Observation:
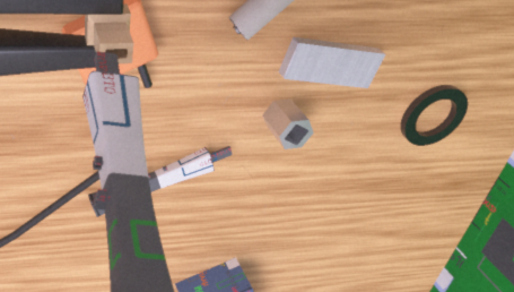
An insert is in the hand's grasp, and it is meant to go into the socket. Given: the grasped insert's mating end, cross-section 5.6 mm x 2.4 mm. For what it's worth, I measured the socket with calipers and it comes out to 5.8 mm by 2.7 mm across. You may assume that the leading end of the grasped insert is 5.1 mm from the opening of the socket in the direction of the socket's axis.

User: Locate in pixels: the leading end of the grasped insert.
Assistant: (105, 56)
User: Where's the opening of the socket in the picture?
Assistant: (116, 53)
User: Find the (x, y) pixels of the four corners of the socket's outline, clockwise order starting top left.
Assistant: (105, 49), (127, 48), (127, 58), (104, 59)
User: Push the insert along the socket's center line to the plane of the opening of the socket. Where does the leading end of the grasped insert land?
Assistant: (103, 47)
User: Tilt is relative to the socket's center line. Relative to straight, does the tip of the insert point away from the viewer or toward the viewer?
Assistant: toward
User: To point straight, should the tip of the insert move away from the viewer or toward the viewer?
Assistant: away
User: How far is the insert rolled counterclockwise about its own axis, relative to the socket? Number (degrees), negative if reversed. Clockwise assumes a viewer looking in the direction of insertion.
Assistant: -11
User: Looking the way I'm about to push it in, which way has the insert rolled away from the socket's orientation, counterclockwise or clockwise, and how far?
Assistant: Clockwise, 11°.
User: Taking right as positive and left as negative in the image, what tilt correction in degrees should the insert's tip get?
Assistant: -5°
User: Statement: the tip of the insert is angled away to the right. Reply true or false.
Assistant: true
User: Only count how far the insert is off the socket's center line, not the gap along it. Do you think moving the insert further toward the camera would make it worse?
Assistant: Yes
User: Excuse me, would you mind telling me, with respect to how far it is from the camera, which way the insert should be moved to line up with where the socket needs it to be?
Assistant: Farther from the camera
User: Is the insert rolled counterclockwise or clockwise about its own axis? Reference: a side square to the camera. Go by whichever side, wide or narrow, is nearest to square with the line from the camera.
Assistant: clockwise
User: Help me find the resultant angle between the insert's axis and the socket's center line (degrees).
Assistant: 12°
